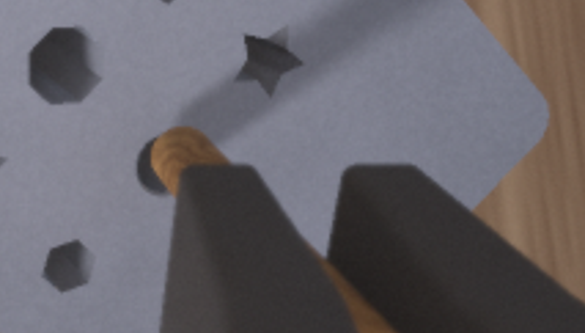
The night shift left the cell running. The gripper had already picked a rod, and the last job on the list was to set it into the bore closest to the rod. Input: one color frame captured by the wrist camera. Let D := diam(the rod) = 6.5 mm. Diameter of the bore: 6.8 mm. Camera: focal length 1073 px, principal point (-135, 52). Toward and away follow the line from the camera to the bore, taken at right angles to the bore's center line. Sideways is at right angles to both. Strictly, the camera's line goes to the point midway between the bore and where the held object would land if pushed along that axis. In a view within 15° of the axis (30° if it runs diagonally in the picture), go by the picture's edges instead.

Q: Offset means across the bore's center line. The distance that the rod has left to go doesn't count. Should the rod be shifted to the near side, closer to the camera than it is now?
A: No
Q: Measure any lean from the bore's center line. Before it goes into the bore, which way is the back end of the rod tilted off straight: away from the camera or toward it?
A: The back end is tilted 8° toward the camera.
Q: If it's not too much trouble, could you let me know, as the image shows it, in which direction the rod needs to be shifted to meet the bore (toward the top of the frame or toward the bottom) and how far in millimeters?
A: Toward the bottom of the frame, 1.6 mm
